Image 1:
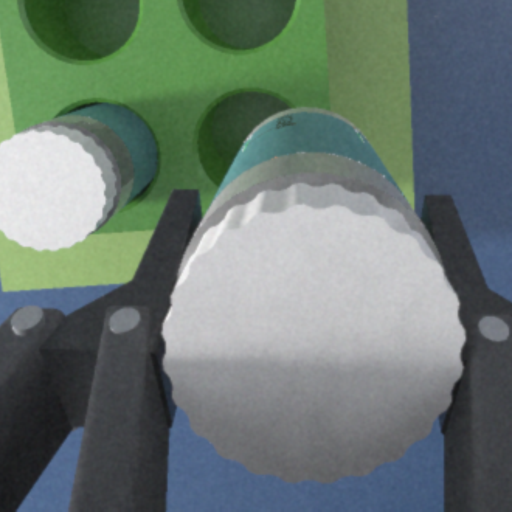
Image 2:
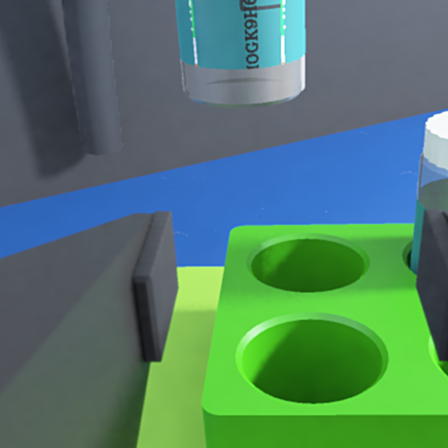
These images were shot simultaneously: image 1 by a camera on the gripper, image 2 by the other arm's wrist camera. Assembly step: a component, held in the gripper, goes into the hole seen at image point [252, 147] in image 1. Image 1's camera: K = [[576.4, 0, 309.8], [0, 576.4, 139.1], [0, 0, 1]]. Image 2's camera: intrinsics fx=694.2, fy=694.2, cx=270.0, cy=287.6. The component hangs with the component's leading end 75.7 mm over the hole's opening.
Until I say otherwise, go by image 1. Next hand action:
Shift the component 2.41 cm left and 0.43 cm down in the image. Then slide it straight in.
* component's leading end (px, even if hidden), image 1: [306, 177]
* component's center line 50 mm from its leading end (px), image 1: [308, 226]
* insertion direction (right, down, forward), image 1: [-0.02, -0.17, 0.98]
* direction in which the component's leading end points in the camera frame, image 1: [-0.02, -0.17, 0.98]
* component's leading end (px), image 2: [244, 91]
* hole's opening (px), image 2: [307, 260]
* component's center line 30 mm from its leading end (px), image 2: [240, 8]
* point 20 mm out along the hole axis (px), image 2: [307, 219]
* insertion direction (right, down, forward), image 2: [0.03, 0.86, 0.52]
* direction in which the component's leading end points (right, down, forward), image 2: [0.03, 0.86, 0.52]
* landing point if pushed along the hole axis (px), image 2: [252, 264]
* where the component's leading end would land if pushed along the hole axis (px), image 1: [304, 137]

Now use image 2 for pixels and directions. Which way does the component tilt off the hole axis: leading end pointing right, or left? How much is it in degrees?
0 degrees
